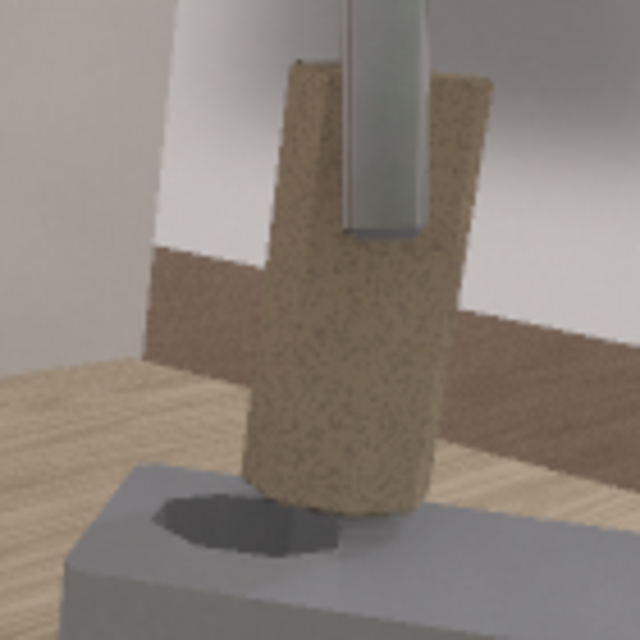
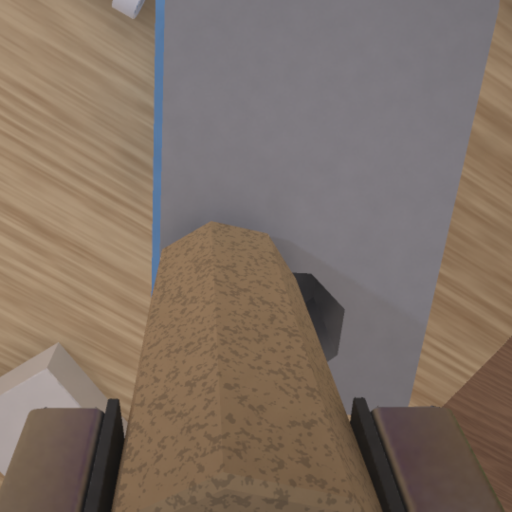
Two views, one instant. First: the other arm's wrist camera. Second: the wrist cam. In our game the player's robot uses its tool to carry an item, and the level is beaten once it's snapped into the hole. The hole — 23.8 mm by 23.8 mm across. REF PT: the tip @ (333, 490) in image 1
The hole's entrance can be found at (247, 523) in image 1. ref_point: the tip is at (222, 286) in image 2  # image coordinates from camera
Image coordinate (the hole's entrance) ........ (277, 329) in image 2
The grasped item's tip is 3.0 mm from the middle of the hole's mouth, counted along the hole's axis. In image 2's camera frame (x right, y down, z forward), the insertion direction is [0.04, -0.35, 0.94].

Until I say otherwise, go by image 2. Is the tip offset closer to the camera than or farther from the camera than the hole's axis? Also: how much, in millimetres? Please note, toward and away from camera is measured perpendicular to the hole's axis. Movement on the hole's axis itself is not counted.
Closer, 12 mm
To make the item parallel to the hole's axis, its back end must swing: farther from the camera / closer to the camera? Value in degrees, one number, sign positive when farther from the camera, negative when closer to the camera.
0.0
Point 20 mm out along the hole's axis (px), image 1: (266, 373)
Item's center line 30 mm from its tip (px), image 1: (364, 268)
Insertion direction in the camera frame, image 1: [-0.09, 0.95, 0.31]
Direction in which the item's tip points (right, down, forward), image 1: [-0.09, 0.95, 0.31]
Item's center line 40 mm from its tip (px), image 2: (236, 459)
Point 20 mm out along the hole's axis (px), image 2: (295, 399)
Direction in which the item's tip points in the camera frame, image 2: [0.04, -0.35, 0.94]
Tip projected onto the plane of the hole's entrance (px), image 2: (221, 279)
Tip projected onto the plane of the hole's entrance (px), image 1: (330, 511)
